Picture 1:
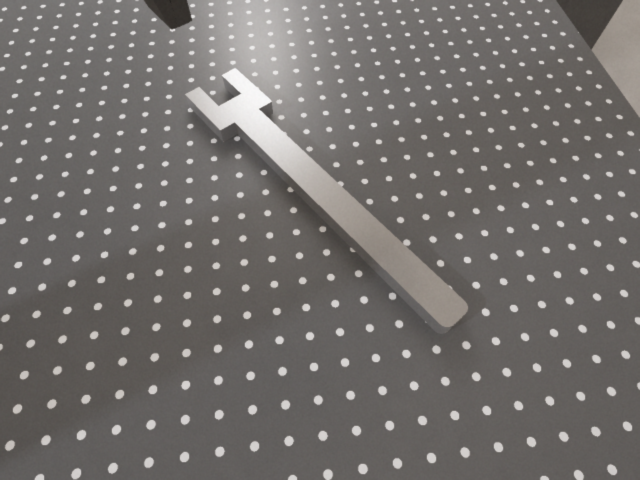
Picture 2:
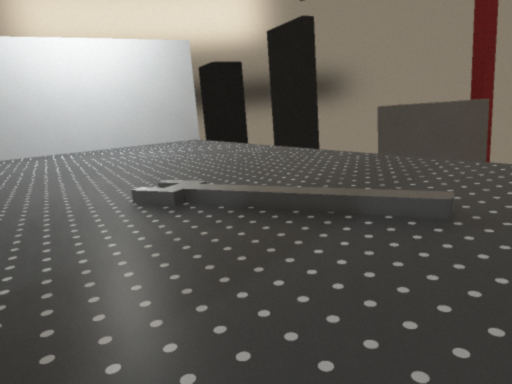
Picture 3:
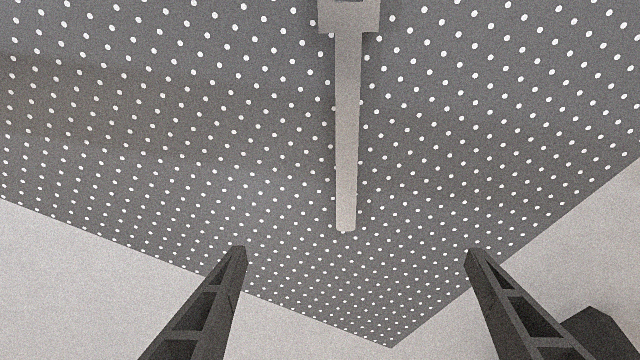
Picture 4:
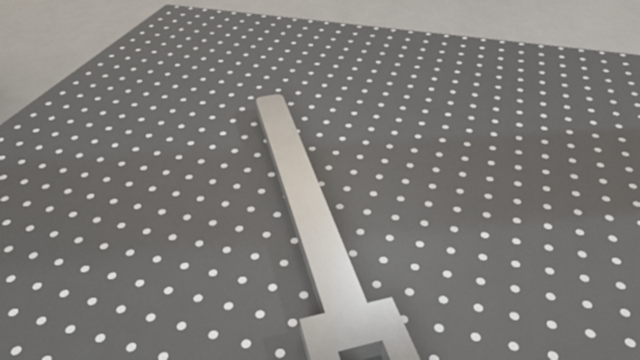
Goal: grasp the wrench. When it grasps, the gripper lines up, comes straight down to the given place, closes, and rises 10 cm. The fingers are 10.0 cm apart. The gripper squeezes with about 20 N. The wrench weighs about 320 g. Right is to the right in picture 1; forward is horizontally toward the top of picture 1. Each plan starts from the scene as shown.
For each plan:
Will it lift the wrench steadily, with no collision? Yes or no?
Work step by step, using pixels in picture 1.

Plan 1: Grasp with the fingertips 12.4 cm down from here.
Open fingertips: (250, 247) and (391, 152)
Their height above the table: 0.6 cm
Way in: clear.
The fingers overlap it by 0.4 cm from their tips.
Width at the pads: 1.6 cm
Once gripped, the pads press on it head-on.
Weight: about 320 g
Center of mass: (303, 175), 2.0 cm horizontally from the middle of where it's gripped
The pads can hold that.
Answer: Yes

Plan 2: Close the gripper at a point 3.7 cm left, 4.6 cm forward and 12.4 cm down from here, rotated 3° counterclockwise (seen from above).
Open fingertips: (192, 177) and (324, 94)
Their height above the table: 0.6 cm
Way in: clear.
The fingers overlap it by 0.4 cm from their tips.
Width at the pads: 1.7 cm
Once gripped, the pads press on it head-on.
Weight: about 320 g
Center of mass: (303, 175), 3.9 cm horizontally from the middle of where it's gripped
The pads can hold that.
Answer: Yes

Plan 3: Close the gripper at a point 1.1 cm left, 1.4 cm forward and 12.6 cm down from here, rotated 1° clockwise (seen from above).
Open fingertips: (231, 225) and (372, 137)
Their height above the table: 0.5 cm
Way in: clear.
The fingers overlap it by 0.6 cm from their tips.
Width at the pads: 1.7 cm
Once gripped, the pads press on it head-on.
Weight: about 320 g
Center of mass: (303, 175), 0.3 cm horizontally from the middle of where it's gripped
The pads can hold that.
Answer: Yes

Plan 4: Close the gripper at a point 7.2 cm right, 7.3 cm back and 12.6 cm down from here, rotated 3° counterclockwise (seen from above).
Open fingertips: (408, 404) and (541, 263)
Their height above the table: 0.4 cm
Way in: clear.
Between the pads: nothing. They close 0.3 cm to the side of it.
Answer: No

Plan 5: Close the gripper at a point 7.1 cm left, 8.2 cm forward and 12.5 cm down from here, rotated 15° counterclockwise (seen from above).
Open fingertips: (157, 140) and (264, 52)
Their height above the table: 0.5 cm
Way in: clear.
The fingers overlap it by 0.5 cm from their tips.
Width at the pads: 4.0 cm
Once gripped, the pads press on it about 5° from head-on.
Weight: about 320 g
Center of mass: (303, 175), 8.8 cm horizontally from the middle of where it's gripped
That's more twist than the pads can resist.
Answer: No

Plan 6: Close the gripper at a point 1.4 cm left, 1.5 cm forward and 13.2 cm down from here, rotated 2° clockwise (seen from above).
Open fingertips: (227, 228) and (366, 144)
Their height above the table: -0.2 cm
Way in: a finger hits the table at (220, 220).
Answer: No

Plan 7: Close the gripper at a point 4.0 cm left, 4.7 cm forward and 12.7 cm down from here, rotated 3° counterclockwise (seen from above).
Open fingertips: (190, 179) and (320, 97)
Their height above the table: 0.3 cm
Way in: clear.
The fingers overlap it by 0.7 cm from their tips.
Width at the pads: 1.6 cm
Once gripped, the pads press on it head-on.
Weight: about 320 g
Center of mass: (303, 175), 4.2 cm horizontally from the middle of where it's gripped
The pads can hold that.
Answer: Yes

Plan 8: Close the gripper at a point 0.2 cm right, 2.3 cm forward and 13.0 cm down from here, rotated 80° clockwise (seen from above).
Open fingertips: (268, 129) and (399, 218)
Their height above the table: 0.0 cm
Way in: a finger hits the wrench at (266, 117).
Answer: No
